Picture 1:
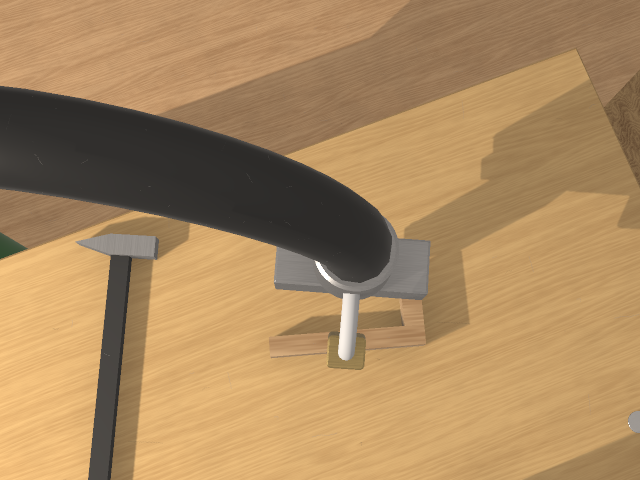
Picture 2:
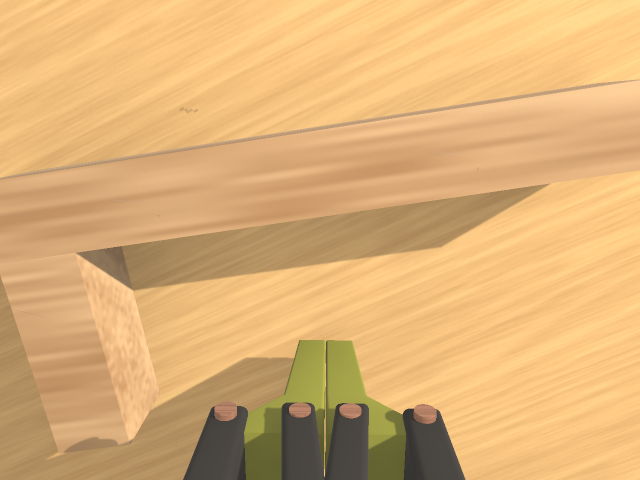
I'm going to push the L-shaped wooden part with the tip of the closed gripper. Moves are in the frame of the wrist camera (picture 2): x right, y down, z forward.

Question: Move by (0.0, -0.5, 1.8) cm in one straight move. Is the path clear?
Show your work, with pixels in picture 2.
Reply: Path of the gripper's tip: (325, 370) to (325, 340)
Height above the table: 1.0 cm to -0.9 cm
After 1.0 cm, a finger hits the table at (326, 325).
Answer: No
